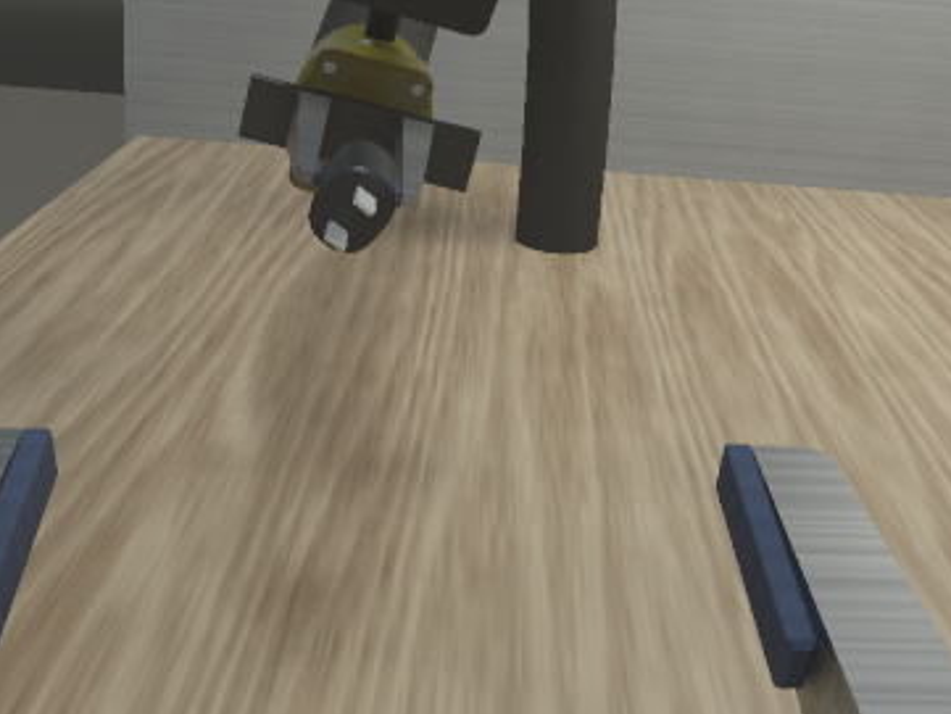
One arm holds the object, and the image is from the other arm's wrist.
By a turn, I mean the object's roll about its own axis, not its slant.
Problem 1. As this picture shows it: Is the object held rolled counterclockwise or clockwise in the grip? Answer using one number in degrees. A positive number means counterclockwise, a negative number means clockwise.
-25

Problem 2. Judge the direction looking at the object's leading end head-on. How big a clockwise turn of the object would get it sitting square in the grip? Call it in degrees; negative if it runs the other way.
-25
